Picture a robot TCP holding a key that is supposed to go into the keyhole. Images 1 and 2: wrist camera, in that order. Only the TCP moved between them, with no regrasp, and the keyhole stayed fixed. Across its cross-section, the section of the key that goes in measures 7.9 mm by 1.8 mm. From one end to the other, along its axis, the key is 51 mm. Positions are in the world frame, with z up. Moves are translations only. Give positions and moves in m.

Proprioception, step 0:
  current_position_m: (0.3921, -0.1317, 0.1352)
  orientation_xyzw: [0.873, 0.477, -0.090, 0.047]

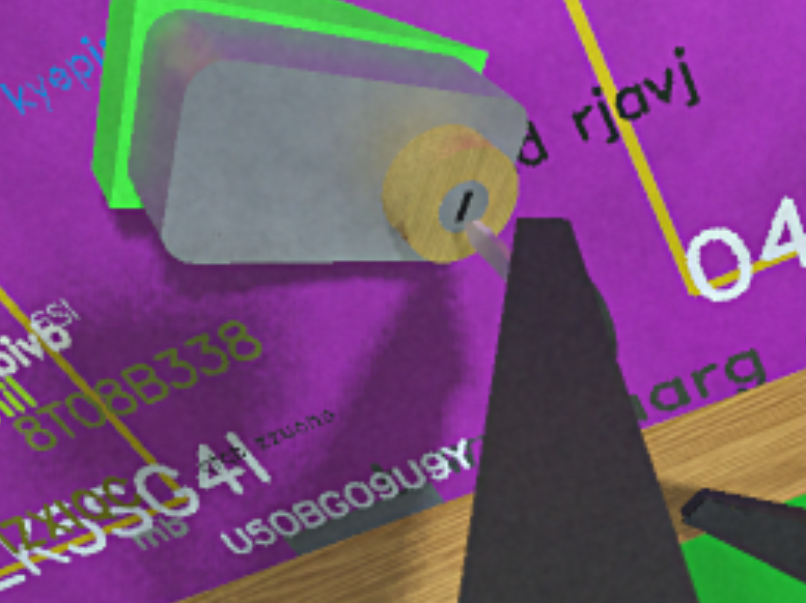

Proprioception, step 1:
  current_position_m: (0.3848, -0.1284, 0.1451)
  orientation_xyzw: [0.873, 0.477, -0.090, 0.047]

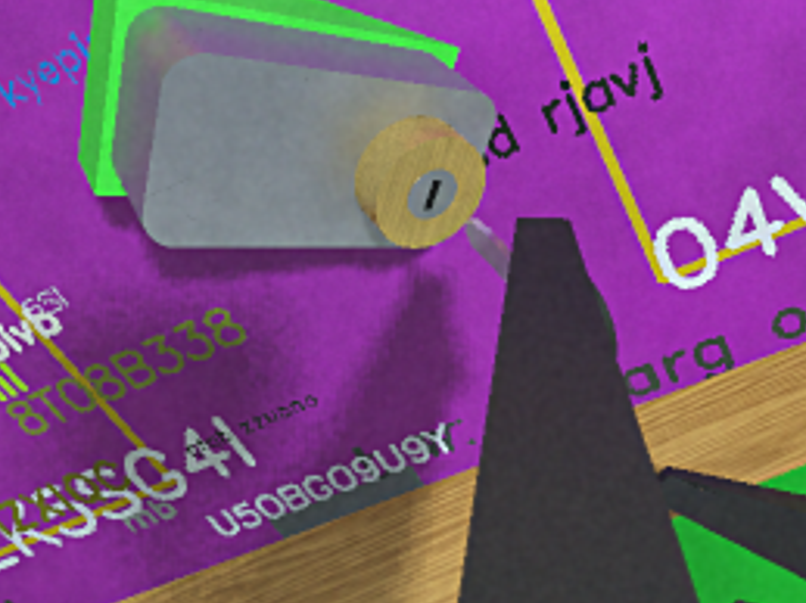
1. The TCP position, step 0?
(0.3921, -0.1317, 0.1352)
